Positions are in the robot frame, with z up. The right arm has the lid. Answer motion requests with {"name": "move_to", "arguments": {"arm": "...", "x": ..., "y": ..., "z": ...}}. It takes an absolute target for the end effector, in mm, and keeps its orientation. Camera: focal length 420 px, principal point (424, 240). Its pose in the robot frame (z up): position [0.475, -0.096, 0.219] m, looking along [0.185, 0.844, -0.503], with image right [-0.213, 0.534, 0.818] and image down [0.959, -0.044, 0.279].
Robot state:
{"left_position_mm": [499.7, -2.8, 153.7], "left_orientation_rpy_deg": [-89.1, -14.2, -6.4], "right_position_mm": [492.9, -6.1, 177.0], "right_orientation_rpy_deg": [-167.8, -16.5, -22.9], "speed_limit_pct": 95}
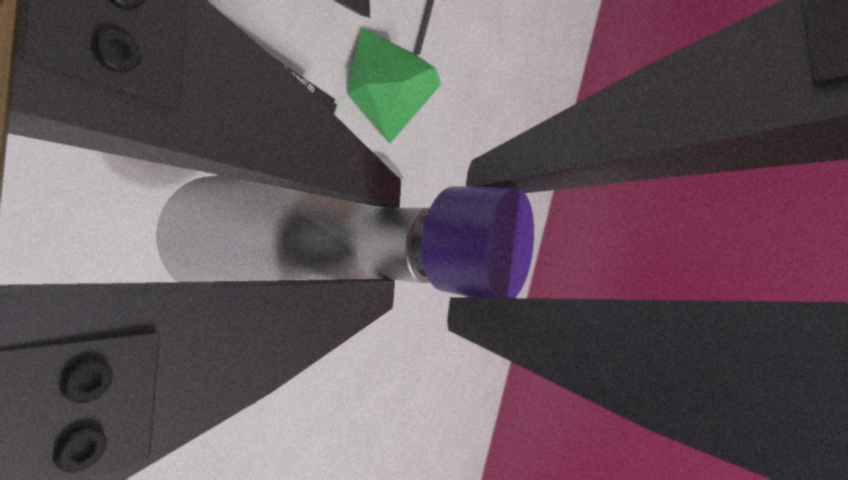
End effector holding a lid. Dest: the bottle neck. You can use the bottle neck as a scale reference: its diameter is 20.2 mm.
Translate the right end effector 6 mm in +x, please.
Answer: {"name": "move_to", "arguments": {"arm": "right", "x": 498.9, "y": -6.1, "z": 177.0}}
